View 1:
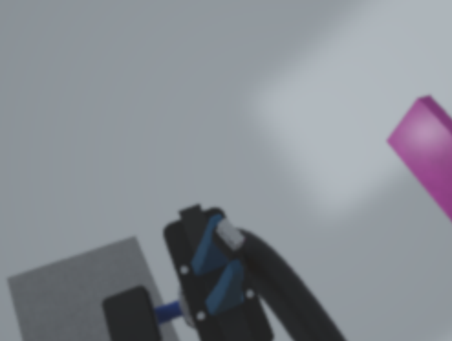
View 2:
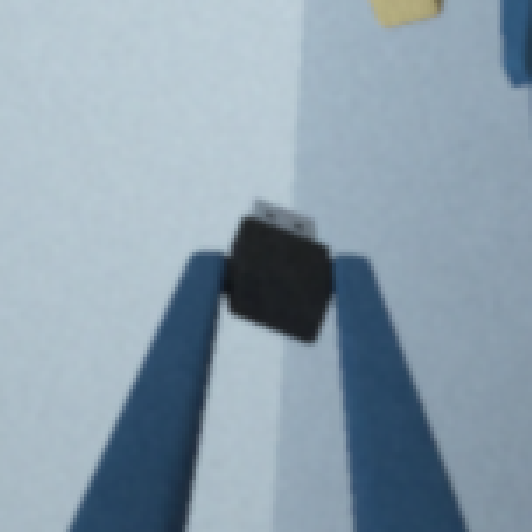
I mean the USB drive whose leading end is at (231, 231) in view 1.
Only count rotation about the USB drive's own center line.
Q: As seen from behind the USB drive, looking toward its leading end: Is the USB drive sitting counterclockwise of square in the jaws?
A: no

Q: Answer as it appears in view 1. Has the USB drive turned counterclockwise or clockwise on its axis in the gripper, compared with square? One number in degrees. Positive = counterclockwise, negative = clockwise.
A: 19.1

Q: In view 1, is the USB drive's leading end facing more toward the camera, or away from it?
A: toward

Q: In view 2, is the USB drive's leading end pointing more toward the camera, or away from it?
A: away
